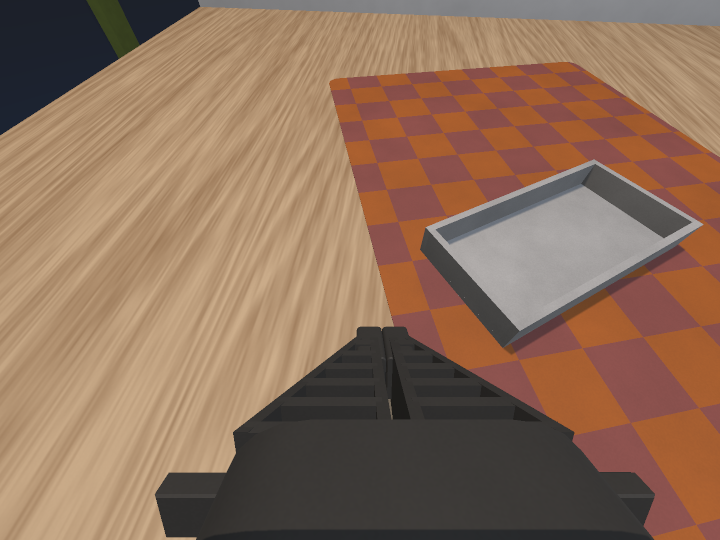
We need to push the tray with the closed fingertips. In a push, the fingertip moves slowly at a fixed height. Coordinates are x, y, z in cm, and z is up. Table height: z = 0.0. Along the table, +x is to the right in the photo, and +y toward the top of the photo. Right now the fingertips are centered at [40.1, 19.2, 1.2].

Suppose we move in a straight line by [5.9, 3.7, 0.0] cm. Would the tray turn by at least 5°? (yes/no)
no
